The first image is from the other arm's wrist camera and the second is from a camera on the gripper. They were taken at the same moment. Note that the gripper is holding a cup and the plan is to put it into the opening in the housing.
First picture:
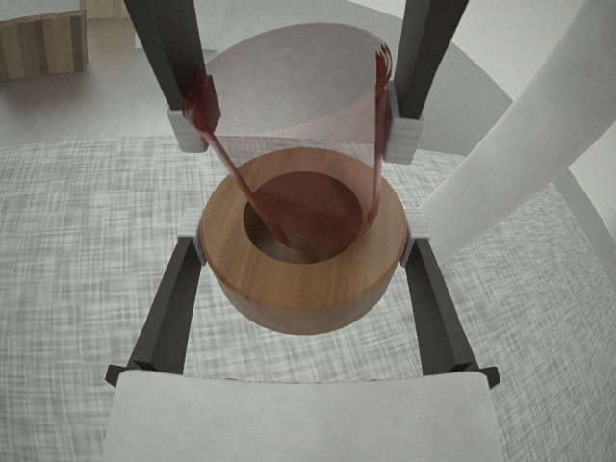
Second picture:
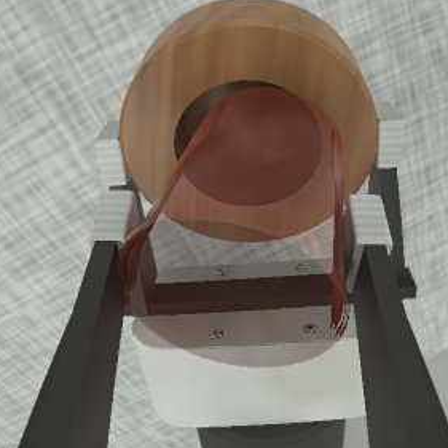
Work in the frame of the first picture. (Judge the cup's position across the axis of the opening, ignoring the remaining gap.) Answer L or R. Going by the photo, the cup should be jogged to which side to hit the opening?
L
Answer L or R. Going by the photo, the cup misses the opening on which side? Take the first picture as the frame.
R
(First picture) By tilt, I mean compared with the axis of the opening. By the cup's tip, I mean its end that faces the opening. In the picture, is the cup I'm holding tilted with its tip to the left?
No
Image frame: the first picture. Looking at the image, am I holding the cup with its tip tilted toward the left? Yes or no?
No
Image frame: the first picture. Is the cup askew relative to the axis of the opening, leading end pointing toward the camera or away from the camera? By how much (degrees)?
away, 4°
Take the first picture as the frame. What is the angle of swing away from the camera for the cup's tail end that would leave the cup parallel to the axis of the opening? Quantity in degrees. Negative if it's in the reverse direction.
4
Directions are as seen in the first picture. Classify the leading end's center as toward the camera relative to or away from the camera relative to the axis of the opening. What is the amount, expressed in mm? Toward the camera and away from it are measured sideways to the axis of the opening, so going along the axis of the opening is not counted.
away, 1.6 mm
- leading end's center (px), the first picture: (320, 201)
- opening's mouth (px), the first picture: (302, 212)
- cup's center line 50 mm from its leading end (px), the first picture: (288, 89)
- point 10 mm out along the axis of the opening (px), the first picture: (302, 194)
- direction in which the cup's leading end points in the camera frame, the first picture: [0.20, 0.52, 0.83]
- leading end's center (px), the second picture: (270, 150)
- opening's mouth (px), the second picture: (248, 147)
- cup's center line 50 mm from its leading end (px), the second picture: (235, 278)
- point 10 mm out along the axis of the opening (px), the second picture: (247, 165)
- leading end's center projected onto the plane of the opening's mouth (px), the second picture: (270, 142)
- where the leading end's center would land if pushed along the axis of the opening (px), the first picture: (320, 209)
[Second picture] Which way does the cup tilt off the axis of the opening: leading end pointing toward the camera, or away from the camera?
toward
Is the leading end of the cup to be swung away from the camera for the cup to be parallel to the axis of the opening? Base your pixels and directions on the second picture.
yes
